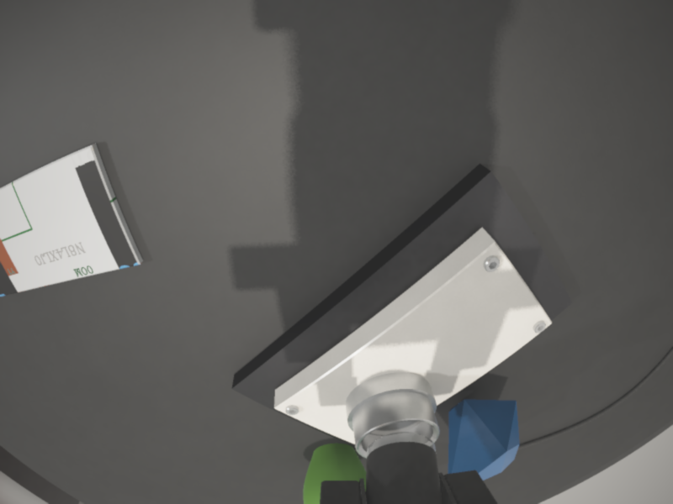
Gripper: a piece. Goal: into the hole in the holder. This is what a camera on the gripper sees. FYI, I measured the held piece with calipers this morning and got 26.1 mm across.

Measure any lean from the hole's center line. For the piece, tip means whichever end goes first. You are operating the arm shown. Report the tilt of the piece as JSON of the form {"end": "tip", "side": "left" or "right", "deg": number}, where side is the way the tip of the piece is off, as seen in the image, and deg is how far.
{"end": "tip", "side": "right", "deg": 7.5}
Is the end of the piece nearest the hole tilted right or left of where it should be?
right
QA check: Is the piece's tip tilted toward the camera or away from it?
The tip is tilted 5.1° away from the camera.
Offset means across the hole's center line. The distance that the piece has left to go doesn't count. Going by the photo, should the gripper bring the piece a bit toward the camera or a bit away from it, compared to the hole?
A bit away from the camera, 1.8 mm.
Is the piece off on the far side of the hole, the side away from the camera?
No
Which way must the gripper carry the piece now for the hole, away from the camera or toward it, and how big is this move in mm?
Away from the camera, 1.8 mm.
